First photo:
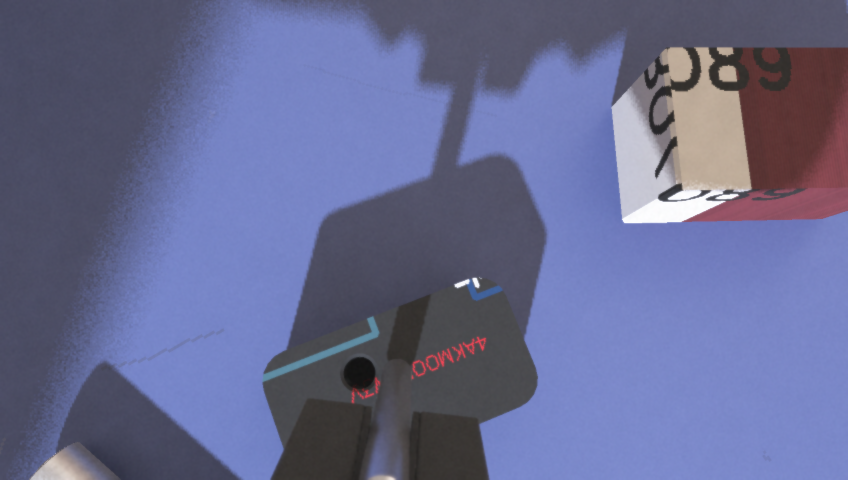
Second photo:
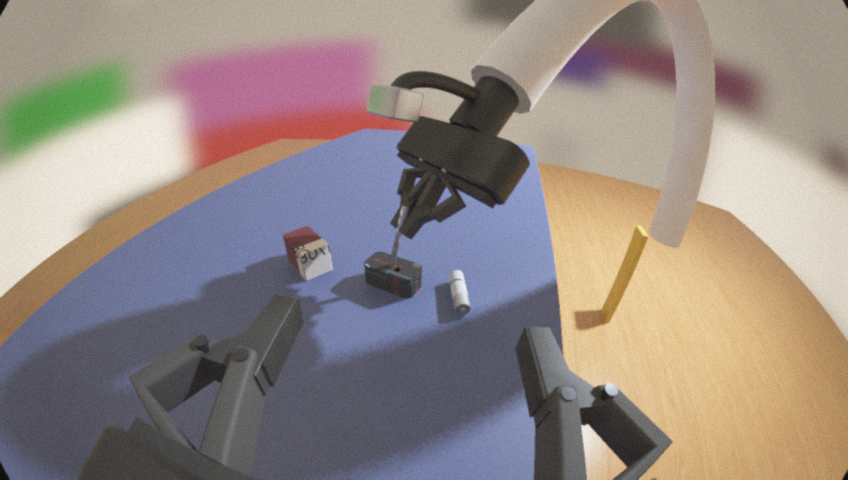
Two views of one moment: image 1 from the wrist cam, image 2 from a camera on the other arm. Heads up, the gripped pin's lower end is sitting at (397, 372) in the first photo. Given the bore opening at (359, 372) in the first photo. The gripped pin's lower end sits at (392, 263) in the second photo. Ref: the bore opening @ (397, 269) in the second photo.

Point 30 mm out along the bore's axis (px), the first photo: (353, 376)
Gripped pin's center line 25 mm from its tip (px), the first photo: (392, 411)
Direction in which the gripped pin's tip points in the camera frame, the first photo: [-0.01, -0.04, 1.00]
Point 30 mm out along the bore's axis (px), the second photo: (396, 241)
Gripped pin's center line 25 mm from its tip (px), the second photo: (397, 240)
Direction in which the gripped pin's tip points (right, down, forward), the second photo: [-0.24, 0.89, 0.39]
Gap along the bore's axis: 2 mm
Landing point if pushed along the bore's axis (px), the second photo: (392, 265)
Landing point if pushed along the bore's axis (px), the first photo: (396, 372)
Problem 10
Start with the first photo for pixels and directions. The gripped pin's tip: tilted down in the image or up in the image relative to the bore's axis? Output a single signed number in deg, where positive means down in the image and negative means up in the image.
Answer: -13
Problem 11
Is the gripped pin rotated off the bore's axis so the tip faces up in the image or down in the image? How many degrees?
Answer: 13° up
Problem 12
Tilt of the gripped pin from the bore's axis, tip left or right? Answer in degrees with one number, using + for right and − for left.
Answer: 3
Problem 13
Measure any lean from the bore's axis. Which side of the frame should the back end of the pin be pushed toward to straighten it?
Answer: Right
